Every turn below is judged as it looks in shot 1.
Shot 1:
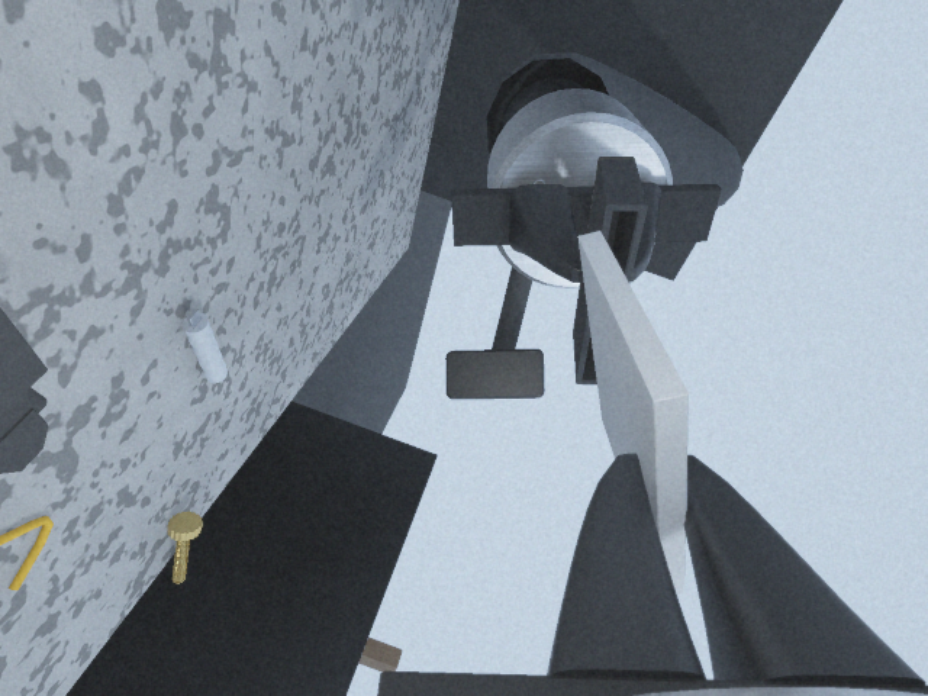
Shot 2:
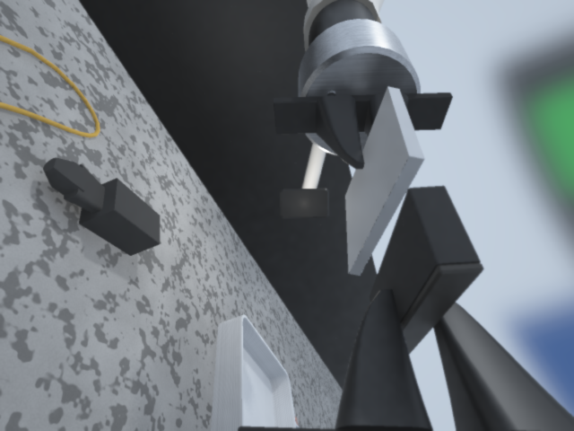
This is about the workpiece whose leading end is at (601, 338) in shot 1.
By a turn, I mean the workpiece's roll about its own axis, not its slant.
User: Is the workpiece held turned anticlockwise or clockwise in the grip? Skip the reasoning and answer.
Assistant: anticlockwise
